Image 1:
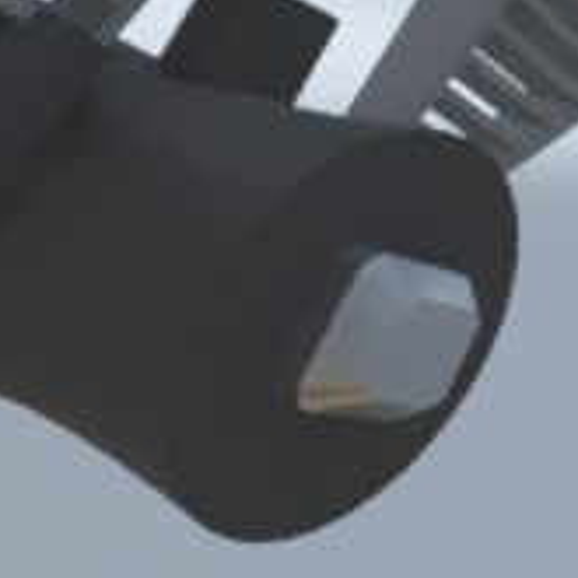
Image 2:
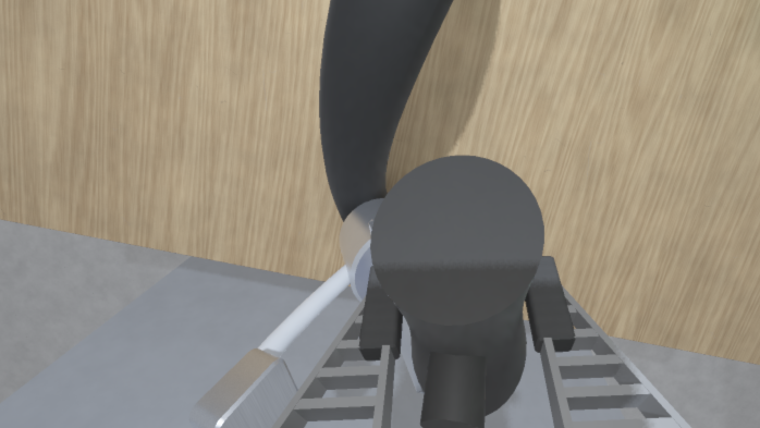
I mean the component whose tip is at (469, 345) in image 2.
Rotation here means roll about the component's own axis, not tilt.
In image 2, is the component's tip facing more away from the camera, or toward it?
away

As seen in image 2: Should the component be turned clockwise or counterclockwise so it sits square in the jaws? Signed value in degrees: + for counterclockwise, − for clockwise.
+7.7

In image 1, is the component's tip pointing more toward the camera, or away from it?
toward
